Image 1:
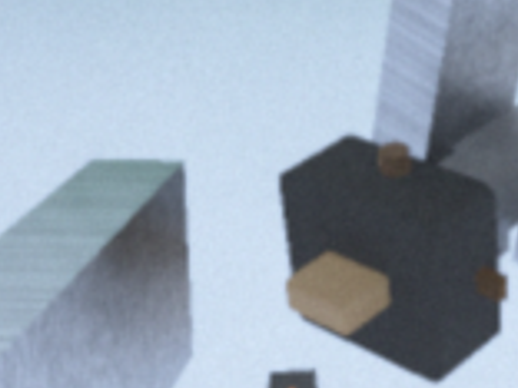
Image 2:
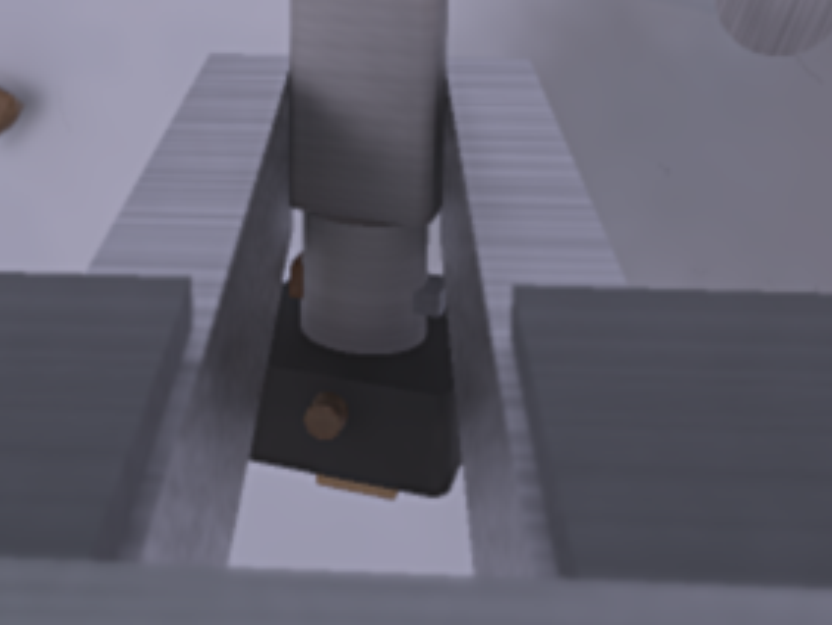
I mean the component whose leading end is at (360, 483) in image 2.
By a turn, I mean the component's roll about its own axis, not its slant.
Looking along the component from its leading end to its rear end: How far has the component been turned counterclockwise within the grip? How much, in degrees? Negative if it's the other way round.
16
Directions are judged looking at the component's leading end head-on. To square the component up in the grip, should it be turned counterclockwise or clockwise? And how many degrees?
16 degrees clockwise
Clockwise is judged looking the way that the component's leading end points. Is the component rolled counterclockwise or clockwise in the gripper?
Clockwise
